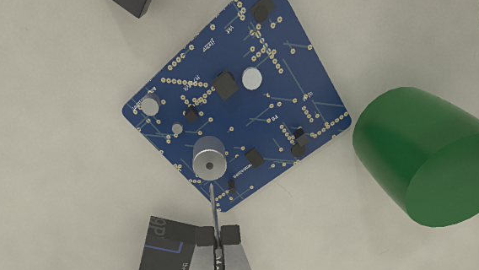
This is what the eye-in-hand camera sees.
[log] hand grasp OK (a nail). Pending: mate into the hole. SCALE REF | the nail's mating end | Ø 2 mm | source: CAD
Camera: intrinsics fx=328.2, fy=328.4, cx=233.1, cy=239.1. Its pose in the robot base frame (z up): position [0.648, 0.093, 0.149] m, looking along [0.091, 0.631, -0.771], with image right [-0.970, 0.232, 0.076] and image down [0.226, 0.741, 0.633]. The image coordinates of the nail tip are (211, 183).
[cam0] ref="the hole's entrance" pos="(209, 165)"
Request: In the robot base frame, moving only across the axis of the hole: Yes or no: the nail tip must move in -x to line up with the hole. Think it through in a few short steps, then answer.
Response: Move right ≈ -0.2 mm, along [-0.97, 0.24, 0.00]
Move away from the camera ≈ -7.5 mm, along [0.24, 0.97, 0.00]
x: -0.2 × -0.97 + -7.5 × 0.24 = -1.6 mm
Answer: yes
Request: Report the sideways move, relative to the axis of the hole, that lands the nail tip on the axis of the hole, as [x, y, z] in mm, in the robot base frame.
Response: [-1.5, -7.4, 0.0]
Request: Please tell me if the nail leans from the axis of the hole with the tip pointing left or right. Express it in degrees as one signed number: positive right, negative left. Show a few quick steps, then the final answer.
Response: Tip at (211, 183)
30 mm back along its center line: (216, 230)
If it were straight, that would be at (212, 223)
The difference has a component of 3.5 px right
At about 2.67 px/mm, that's 3.5 / 2.67 = 1.3 mm
Its back end leans asin(1.3 / 30) = 2° that way, so its tip points left
Answer: -2
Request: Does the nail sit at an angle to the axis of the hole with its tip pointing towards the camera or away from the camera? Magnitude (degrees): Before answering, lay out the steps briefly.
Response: Tip at (211, 183)
30 mm back along its center line: (216, 230)
If it were straight, that would be at (212, 223)
The difference has a component of 7.2 px away from the camera
At about 2.12 px/mm, that's 7.2 / 2.12 = 3.4 mm
Its back end leans asin(3.4 / 30) = 7° that way, so its tip points towards the camera
Answer: towards, 7 degrees
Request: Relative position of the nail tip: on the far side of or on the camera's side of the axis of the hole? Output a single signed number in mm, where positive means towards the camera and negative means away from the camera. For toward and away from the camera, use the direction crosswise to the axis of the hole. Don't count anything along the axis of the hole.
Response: -7.5
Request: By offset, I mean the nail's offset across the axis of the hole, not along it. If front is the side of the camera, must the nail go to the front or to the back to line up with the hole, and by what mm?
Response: To the front, 7.5 mm.
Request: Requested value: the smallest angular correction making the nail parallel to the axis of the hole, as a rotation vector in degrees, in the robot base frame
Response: [7, 1, 0]
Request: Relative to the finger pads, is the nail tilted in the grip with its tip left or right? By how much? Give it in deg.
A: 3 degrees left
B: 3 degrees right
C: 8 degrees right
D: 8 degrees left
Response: A
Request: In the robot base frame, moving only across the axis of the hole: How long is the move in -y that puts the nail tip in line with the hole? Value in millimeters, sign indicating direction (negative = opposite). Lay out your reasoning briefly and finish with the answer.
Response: Move right ≈ -0.2 mm, along [-0.97, 0.24, 0.00]
Move away from the camera ≈ -7.5 mm, along [0.24, 0.97, 0.00]
y: -0.2 × 0.24 + -7.5 × 0.97 = -7.3 mm
Answer: 7.3
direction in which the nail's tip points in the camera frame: [-0.12, -0.71, 0.69]
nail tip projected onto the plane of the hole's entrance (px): (210, 181)
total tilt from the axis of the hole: 7 degrees
